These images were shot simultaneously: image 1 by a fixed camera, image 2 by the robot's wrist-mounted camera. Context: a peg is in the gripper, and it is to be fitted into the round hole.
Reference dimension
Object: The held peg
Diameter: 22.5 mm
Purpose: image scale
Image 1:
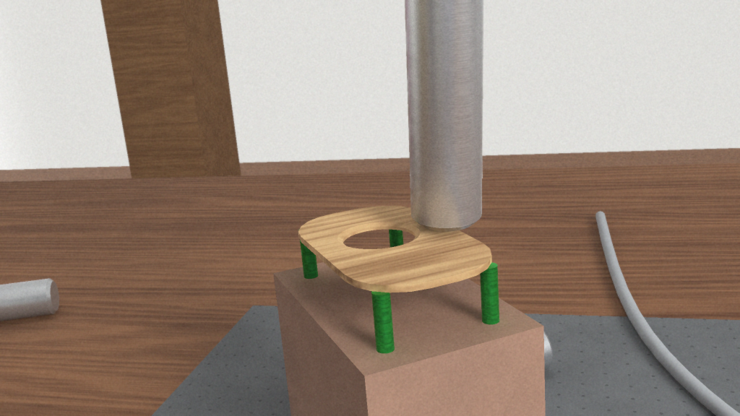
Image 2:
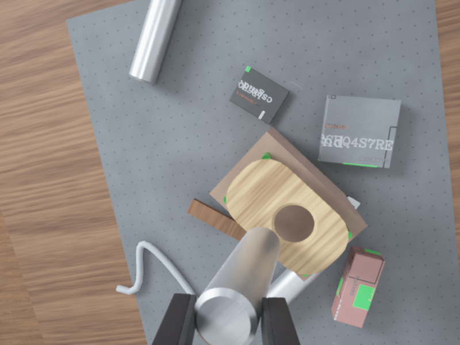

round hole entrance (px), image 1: (378, 234)
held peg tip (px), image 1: (446, 219)
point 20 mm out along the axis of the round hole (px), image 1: (373, 173)
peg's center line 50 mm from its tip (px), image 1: (444, 64)
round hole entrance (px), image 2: (294, 224)
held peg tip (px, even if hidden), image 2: (261, 244)
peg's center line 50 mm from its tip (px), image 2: (245, 277)
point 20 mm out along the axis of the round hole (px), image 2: (295, 237)
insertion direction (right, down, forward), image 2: [0.16, -0.19, 0.97]
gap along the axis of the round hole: 2.3 mm
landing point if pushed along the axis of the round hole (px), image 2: (261, 243)
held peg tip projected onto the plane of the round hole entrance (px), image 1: (446, 226)
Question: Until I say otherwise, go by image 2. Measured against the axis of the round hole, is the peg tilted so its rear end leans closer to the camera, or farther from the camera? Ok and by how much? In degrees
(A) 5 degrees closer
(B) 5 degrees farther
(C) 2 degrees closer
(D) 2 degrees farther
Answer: A
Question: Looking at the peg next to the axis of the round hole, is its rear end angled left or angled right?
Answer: left
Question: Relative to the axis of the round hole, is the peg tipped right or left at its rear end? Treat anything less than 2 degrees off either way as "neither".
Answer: left
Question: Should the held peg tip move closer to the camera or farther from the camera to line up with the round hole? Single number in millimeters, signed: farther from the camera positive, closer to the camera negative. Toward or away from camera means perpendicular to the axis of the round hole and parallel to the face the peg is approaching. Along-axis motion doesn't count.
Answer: -13.2
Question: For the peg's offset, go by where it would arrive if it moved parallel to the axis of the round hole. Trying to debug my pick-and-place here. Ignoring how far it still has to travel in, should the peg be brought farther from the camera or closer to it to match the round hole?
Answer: Closer
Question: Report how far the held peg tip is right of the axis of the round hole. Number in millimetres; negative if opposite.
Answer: -17.9
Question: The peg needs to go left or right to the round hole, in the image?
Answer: Right
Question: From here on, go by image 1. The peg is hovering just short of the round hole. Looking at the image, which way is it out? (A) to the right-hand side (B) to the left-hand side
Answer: A
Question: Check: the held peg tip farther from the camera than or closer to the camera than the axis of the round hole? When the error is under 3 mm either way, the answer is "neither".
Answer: farther
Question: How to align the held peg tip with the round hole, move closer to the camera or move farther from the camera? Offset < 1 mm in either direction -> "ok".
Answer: closer
